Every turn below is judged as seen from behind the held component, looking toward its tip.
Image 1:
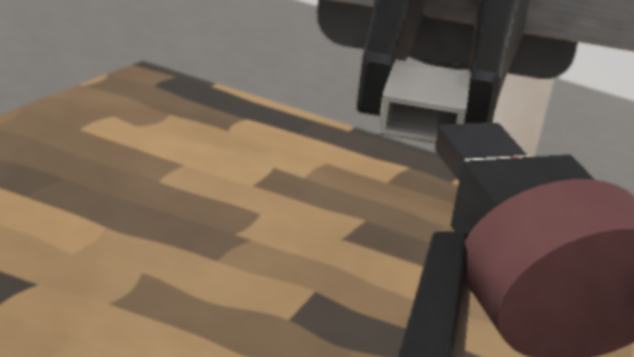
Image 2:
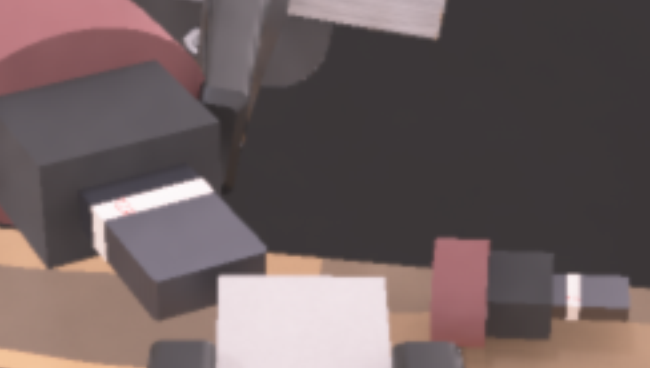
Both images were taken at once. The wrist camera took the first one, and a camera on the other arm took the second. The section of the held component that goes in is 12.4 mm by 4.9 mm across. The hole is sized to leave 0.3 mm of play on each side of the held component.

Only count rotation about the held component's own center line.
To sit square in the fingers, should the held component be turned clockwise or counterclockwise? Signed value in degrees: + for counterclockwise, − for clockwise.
12
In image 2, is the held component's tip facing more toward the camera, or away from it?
toward
